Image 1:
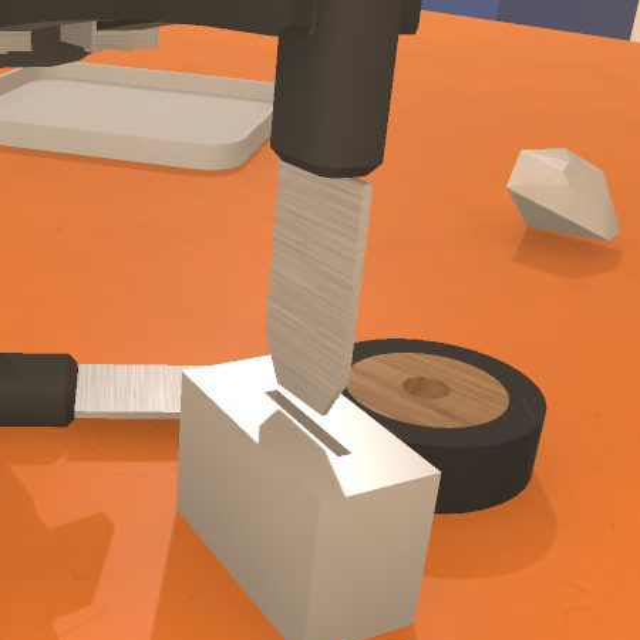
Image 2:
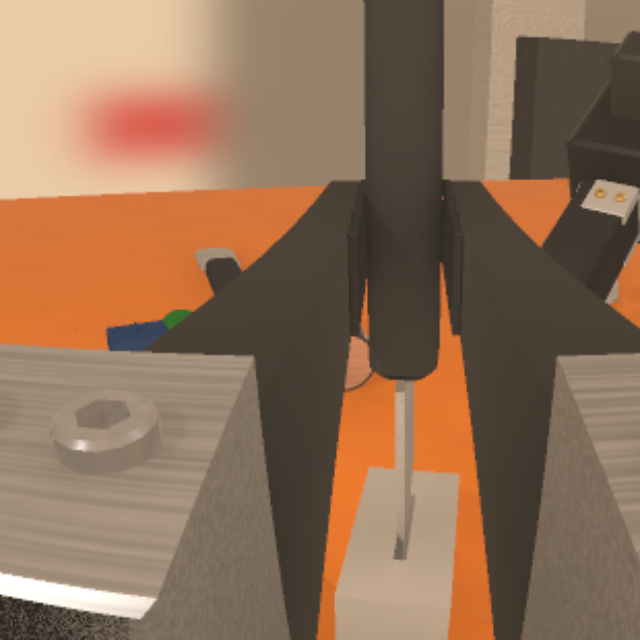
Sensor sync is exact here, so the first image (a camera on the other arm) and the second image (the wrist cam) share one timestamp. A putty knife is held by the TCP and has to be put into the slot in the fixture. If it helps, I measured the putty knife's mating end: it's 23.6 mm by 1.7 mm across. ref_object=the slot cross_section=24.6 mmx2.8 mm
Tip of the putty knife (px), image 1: (301, 398)
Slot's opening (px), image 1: (305, 421)
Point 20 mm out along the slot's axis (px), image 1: (317, 314)
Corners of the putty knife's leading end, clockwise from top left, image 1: (277, 383), (281, 382), (326, 415), (321, 416)
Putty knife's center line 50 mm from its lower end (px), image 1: (330, 101)
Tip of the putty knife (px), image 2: (405, 518)
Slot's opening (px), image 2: (405, 525)
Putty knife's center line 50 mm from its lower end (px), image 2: (405, 315)
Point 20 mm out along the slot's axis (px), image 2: (408, 452)
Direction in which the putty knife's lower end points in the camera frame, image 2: [0.00, 0.96, 0.29]
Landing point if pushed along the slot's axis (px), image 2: (404, 530)
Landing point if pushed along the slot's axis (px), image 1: (299, 416)

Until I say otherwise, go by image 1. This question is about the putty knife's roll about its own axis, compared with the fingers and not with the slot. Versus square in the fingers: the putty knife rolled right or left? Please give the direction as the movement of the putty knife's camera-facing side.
Left

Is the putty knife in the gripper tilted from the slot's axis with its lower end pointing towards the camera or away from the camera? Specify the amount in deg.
Towards, 3°

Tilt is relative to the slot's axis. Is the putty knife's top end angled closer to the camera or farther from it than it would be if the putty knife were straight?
It's angled farther from the camera.

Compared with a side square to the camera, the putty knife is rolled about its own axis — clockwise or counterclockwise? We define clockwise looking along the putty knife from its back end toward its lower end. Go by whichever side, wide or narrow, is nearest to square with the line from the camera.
Counterclockwise

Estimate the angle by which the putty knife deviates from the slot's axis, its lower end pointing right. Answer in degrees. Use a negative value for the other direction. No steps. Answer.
0

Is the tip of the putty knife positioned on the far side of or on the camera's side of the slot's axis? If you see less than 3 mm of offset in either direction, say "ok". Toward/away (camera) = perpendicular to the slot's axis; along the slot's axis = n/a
ok

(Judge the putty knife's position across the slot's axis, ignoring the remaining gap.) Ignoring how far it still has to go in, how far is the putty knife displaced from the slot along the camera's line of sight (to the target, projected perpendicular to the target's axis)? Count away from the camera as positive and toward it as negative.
+2 mm

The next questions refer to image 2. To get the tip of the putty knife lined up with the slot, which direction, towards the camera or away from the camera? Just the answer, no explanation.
Away

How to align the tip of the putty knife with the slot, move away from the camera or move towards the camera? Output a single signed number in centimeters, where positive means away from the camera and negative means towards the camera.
0.2

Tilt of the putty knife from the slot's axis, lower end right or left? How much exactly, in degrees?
Right, 2°
